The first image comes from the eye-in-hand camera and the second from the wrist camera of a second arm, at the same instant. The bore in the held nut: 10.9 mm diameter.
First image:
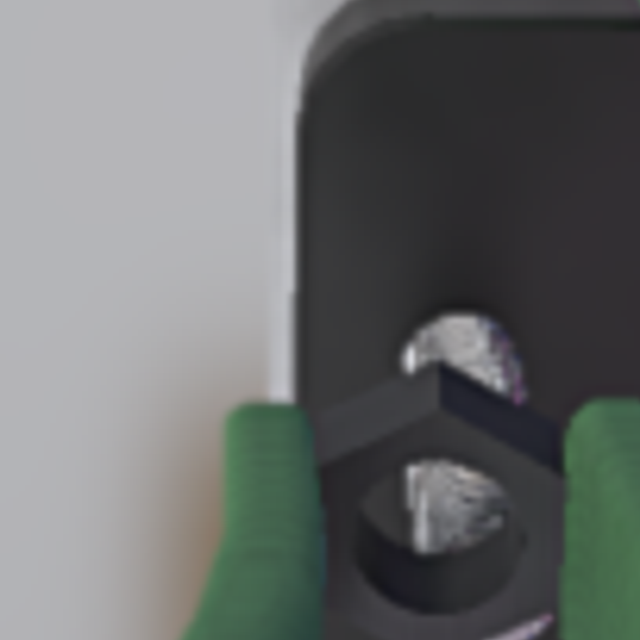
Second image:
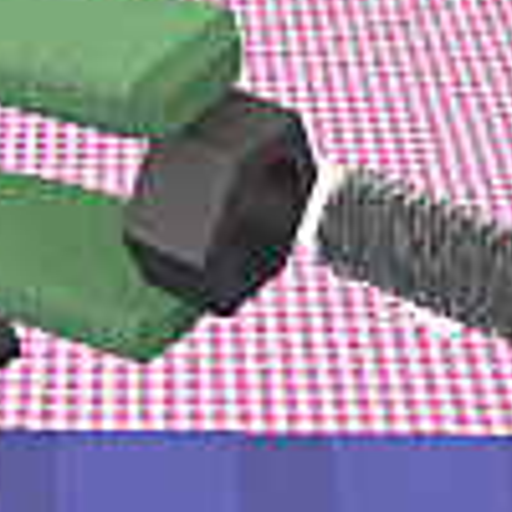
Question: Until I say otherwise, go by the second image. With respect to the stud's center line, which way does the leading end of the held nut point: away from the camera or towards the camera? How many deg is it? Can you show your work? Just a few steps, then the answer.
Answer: Leading end at [265, 218]
10 mm back along its center line: [166, 176]
If it were straight, that would be at [166, 179]
The difference has a component of 0.9 px towards the camera
At about 5.46 px/mm, that's 0.9 / 5.46 = 0.2 mm
Its rear end leans asin(0.2 / 10) = 1° that way, so its leading end points away from the camera
Answer: away, 1°
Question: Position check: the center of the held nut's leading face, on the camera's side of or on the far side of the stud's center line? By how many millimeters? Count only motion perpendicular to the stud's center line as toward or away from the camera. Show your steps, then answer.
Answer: The second image: leading end at [265, 218], stud at [341, 216]
The first image: leading end at [435, 479], stud at [488, 591]
Let g be the gap along the axis, d the offset away from the second image's camera, and s the offset downward in the second image
s ≈ 2.5 mm
In the second image it looks 5.8 mm out along the axis: 0.93 g - 0.38 d = 5.8
In the first image it looks -7.7 mm out along the axis: 0.5 g + 0.76 d - 0.41 s = -7.7
Solving: g = 2.1 mm, d = -10.2 mm
Answer: camera's side, 10.2 mm
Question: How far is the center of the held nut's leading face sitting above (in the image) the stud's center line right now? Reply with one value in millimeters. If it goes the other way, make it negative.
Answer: -2.5
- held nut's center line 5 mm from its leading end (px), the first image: [436, 514]
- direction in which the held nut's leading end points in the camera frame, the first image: [0.09, -0.29, 0.95]
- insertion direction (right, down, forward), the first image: [0.06, -0.29, 0.96]
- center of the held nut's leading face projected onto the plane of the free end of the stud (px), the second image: [287, 226]
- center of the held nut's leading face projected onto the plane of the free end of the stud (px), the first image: [434, 465]
